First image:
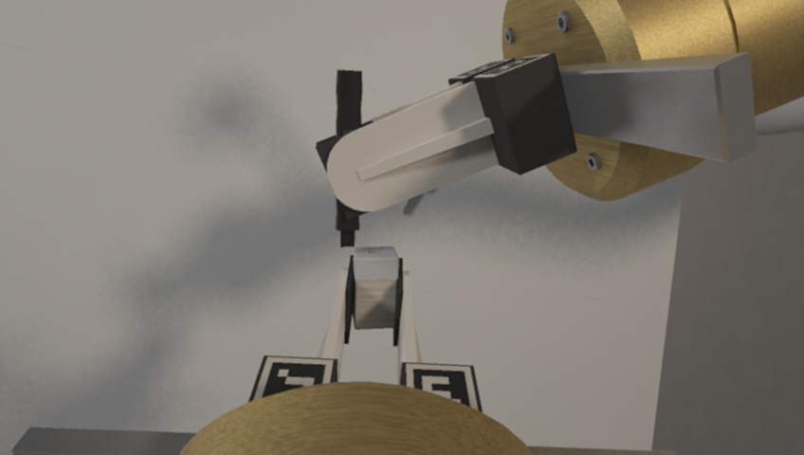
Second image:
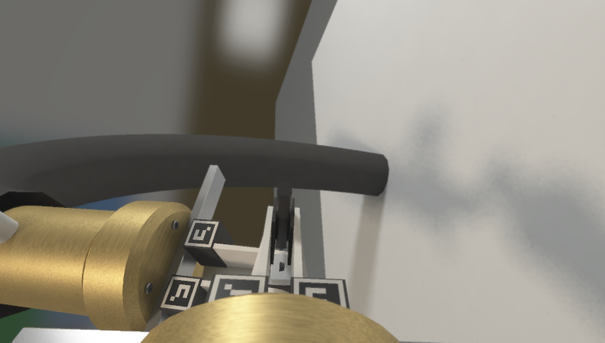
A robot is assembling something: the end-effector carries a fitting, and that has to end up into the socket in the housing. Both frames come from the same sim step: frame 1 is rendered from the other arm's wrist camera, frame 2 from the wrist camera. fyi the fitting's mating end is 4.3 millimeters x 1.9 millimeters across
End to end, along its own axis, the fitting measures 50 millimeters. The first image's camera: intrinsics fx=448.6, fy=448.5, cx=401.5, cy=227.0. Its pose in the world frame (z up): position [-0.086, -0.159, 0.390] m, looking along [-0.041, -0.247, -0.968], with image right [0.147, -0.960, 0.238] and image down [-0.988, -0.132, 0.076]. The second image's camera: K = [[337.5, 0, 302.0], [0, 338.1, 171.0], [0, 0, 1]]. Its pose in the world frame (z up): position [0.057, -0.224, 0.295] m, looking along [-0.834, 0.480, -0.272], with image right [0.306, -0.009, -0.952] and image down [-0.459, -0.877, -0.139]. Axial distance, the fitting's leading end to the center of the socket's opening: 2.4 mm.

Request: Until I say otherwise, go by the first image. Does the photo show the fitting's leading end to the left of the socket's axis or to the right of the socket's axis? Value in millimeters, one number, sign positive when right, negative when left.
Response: -8.7
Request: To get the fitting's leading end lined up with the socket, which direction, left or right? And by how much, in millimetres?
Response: right, 8.7 mm
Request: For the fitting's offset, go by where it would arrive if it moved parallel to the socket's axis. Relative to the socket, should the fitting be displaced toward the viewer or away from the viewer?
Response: Away from the viewer
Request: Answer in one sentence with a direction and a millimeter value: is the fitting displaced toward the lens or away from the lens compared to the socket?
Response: It is displaced 1.6 mm toward the lens.
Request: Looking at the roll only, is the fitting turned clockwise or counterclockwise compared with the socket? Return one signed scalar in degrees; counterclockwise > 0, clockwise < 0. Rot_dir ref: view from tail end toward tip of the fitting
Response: 2
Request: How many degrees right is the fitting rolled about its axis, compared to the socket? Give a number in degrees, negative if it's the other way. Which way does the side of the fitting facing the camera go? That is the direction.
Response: 2
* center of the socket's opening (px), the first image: (375, 252)
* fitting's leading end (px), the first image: (347, 246)
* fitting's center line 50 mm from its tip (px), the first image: (349, 70)
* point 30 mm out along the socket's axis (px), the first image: (378, 154)
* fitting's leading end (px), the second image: (281, 247)
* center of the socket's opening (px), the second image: (282, 266)
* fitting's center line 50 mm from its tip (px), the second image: (284, 188)
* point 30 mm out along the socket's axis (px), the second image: (284, 237)
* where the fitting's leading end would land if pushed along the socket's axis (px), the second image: (281, 249)
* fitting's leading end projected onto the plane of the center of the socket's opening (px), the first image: (347, 253)
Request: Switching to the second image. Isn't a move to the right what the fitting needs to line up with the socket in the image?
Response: Yes
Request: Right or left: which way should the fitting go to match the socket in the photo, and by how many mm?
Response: Right, 0.9 mm
